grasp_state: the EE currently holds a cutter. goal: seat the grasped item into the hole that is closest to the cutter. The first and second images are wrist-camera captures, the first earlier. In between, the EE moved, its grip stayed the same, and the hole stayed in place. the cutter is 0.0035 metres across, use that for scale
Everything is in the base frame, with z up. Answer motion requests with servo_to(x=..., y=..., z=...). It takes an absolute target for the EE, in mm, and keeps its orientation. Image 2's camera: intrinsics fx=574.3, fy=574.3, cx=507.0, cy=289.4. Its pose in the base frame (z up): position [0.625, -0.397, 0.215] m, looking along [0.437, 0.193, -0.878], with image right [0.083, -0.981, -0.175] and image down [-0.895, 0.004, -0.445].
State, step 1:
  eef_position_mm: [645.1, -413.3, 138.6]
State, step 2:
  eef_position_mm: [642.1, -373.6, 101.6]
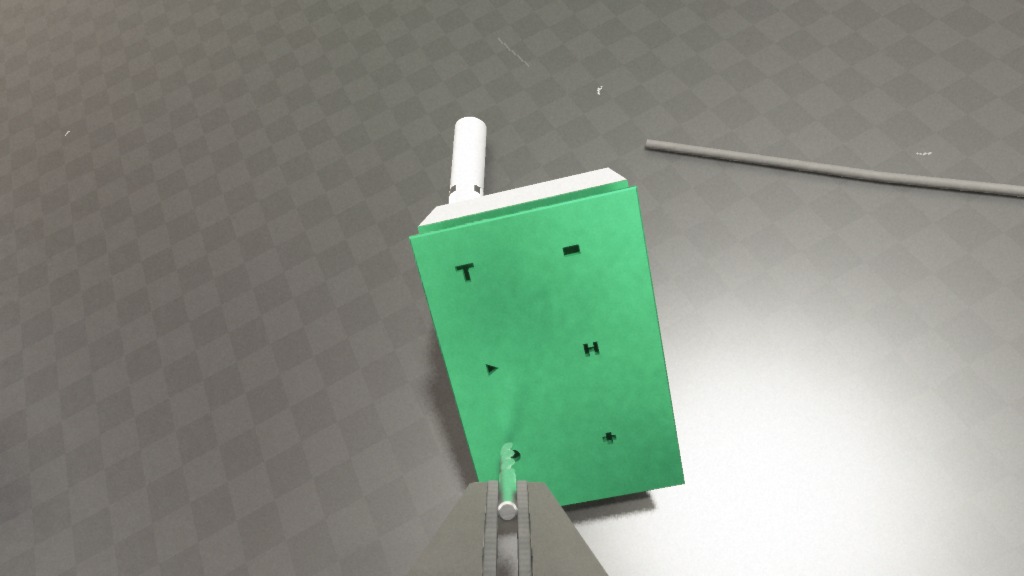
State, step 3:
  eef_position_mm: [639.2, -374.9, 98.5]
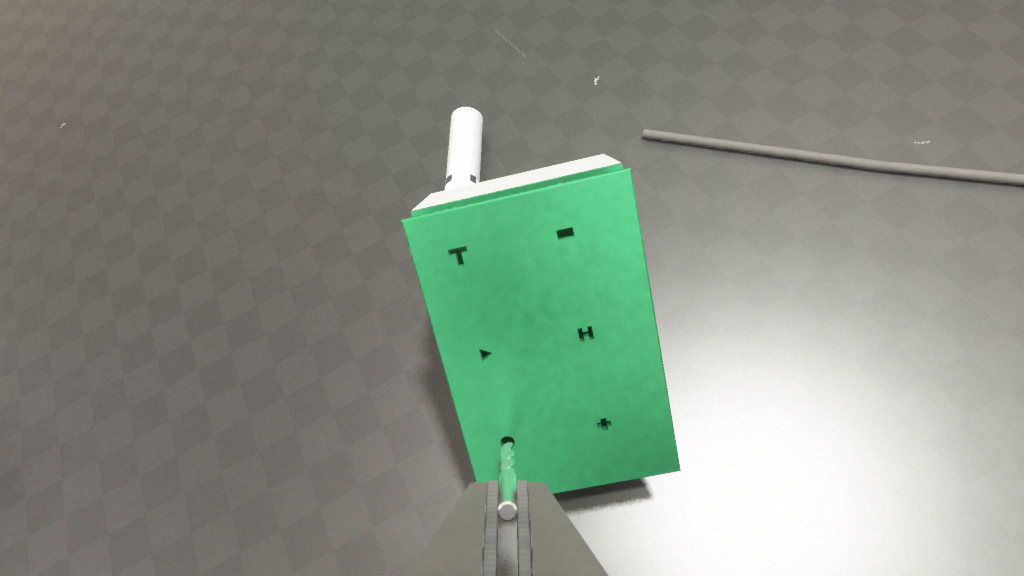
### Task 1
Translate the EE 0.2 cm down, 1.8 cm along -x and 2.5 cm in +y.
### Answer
servo_to(x=621.2, y=-349.9, z=96.5)
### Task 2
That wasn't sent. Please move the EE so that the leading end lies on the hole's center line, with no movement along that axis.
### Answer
servo_to(x=639.5, y=-374.9, z=98.8)
